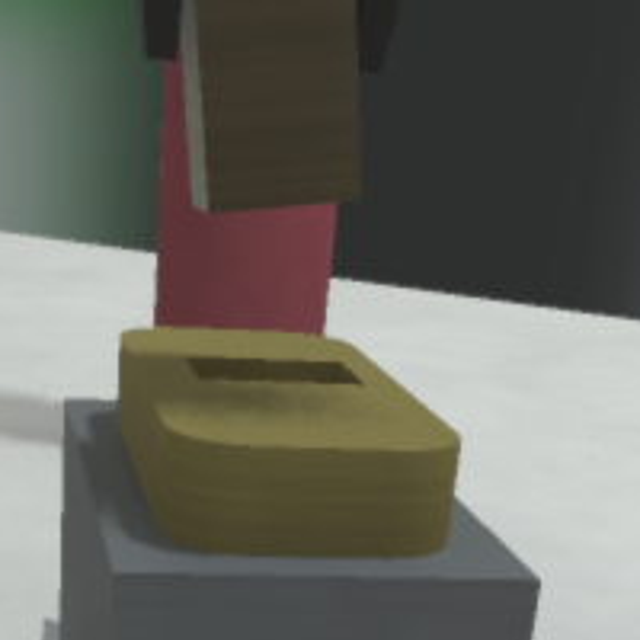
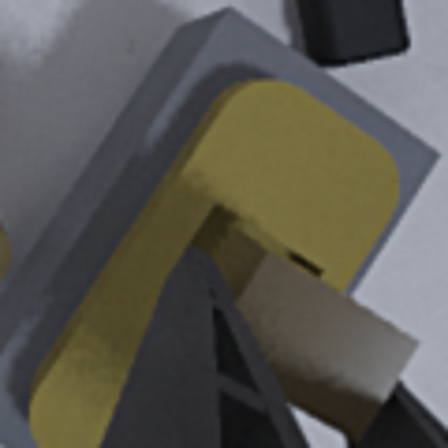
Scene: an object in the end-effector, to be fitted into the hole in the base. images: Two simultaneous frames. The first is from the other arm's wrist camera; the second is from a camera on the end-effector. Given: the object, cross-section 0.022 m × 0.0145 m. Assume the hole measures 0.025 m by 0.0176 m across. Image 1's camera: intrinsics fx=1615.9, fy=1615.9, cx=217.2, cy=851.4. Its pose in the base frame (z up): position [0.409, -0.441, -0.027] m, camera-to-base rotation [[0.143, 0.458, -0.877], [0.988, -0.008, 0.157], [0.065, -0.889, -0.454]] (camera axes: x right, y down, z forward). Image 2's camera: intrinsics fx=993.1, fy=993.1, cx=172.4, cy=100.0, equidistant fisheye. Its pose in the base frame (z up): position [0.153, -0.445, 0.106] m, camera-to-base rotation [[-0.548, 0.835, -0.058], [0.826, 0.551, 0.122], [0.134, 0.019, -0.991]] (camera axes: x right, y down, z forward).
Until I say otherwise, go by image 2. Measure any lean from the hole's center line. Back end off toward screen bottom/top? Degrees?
Toward screen top, 4.5°
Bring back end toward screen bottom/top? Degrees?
Toward screen bottom, 4.5°
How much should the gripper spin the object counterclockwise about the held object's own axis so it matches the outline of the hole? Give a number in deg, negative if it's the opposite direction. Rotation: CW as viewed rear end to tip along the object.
-1.7
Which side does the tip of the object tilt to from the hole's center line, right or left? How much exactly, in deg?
6.0 degrees right
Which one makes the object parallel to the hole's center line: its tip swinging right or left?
Left
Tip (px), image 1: (274, 202)
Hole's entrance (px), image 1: (272, 370)
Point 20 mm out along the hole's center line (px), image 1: (283, 229)
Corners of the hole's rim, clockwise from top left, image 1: (183, 355), (340, 362), (365, 385), (198, 378)
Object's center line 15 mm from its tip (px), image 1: (269, 88)
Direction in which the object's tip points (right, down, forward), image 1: [0.07, 0.88, 0.46]
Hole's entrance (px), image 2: (245, 276)
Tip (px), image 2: (267, 298)
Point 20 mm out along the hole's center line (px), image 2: (270, 298)
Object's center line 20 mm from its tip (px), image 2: (285, 317)
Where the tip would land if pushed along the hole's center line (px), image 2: (239, 271)
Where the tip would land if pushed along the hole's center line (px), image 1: (262, 369)
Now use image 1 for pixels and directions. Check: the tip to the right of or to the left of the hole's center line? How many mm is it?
1.5 mm left
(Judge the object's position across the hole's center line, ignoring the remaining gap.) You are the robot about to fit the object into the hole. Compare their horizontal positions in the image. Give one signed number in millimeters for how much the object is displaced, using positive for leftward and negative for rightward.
+1.5 mm
